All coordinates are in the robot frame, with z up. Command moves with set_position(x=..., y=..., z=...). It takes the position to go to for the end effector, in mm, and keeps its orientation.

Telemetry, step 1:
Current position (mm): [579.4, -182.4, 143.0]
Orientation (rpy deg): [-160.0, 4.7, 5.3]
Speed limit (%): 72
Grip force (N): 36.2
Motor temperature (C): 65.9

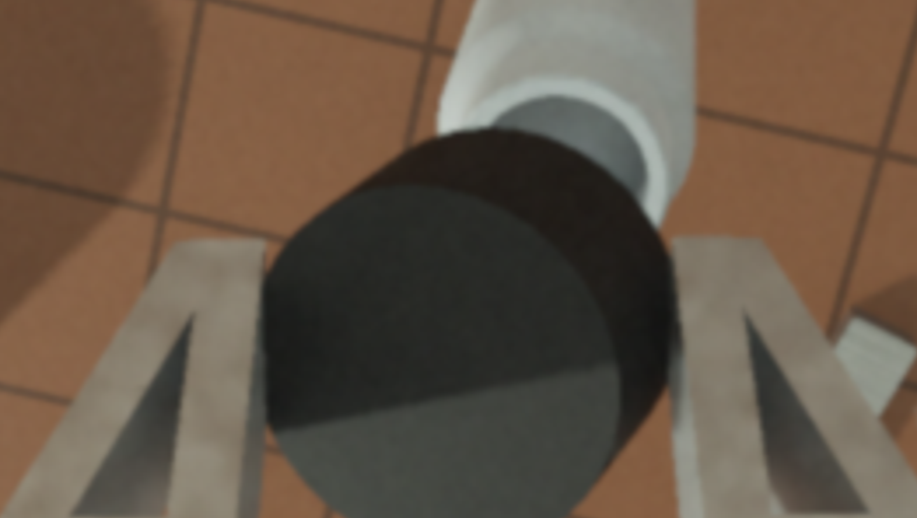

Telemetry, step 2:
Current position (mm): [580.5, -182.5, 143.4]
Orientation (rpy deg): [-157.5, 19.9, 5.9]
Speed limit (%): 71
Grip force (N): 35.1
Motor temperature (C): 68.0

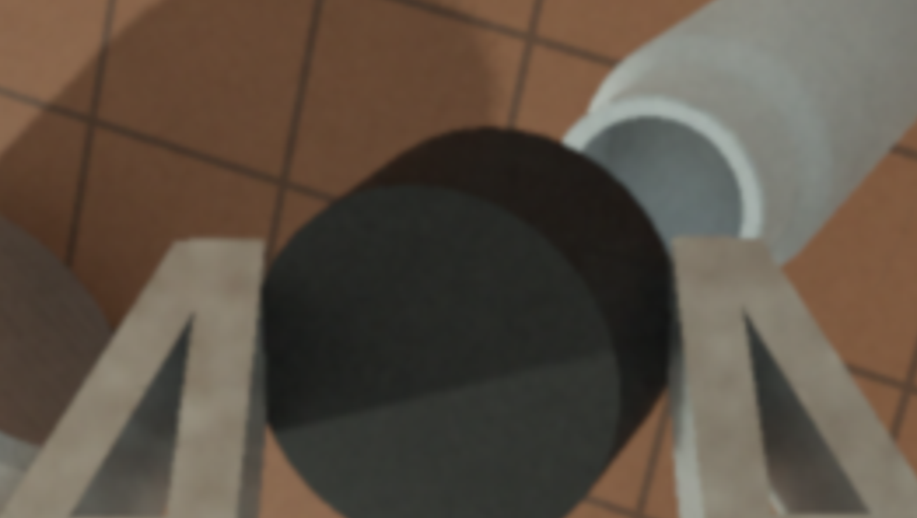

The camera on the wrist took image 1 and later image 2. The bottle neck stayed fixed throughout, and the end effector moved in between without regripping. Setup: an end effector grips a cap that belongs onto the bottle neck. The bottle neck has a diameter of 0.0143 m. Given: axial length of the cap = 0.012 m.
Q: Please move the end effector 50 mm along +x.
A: set_position(x=630.5, y=-182.5, z=143.4)
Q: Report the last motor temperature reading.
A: 68.0 C
